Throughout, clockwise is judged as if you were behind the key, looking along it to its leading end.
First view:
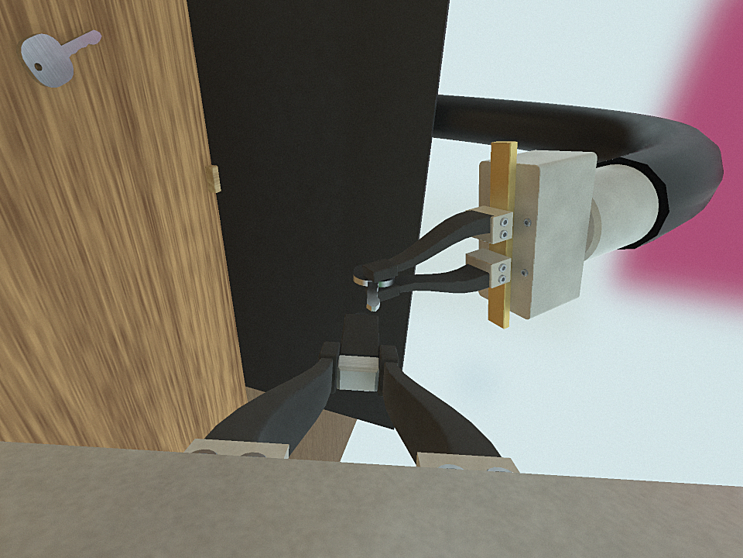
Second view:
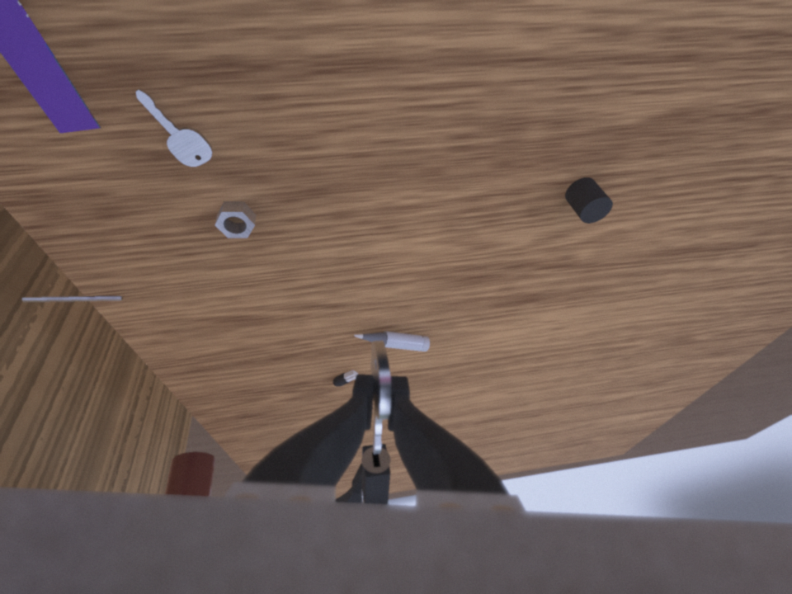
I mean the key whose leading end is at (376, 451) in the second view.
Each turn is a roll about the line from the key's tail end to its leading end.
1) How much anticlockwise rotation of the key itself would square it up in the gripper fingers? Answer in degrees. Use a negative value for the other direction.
-10
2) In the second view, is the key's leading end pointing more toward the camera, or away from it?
Away
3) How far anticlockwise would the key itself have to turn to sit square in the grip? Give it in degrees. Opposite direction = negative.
-10
